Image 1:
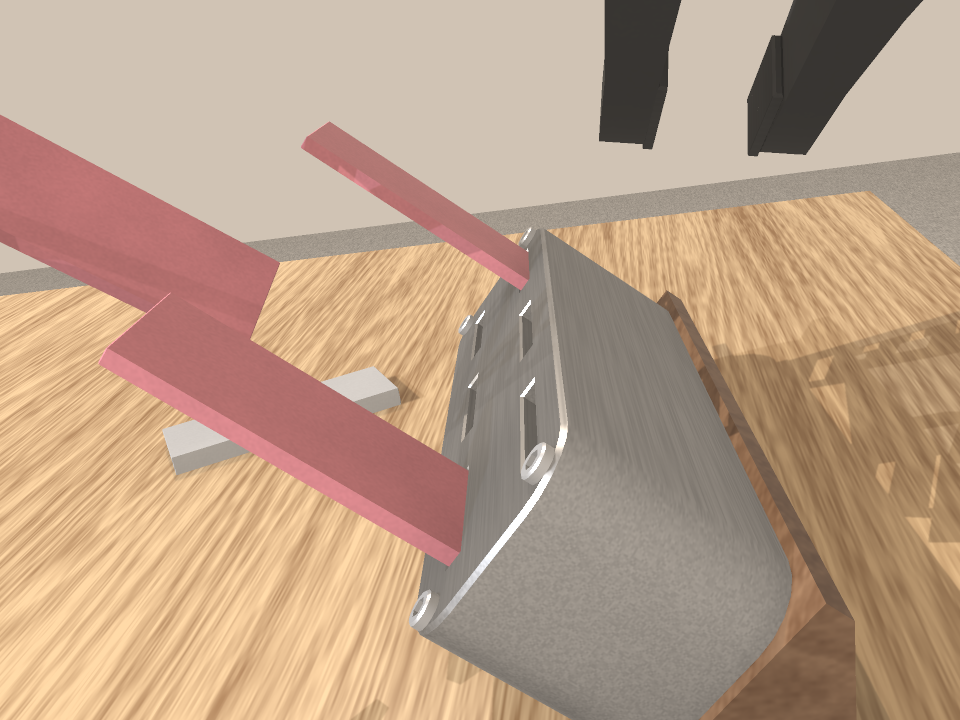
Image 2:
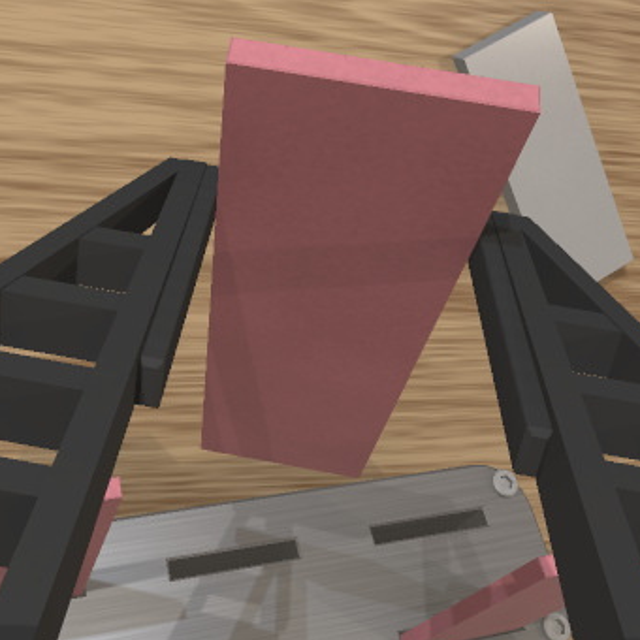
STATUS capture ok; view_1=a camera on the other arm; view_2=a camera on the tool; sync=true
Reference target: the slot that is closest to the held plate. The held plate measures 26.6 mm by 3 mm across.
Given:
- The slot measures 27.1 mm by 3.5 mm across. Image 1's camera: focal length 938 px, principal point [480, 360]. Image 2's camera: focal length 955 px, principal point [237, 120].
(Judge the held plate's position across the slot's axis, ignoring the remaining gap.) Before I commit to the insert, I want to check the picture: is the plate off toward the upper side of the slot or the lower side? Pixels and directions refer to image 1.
It's off toward the lower side in the picture.
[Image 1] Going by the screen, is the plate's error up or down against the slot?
The error is down on the screen.
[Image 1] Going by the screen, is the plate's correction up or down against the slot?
The correction is up on the screen.
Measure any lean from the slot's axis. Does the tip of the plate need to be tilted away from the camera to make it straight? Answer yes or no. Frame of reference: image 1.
no
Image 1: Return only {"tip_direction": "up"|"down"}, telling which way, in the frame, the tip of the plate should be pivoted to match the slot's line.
{"tip_direction": "down"}
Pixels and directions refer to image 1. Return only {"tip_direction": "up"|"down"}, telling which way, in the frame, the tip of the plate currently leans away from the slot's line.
{"tip_direction": "up"}
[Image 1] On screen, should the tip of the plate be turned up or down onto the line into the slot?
down
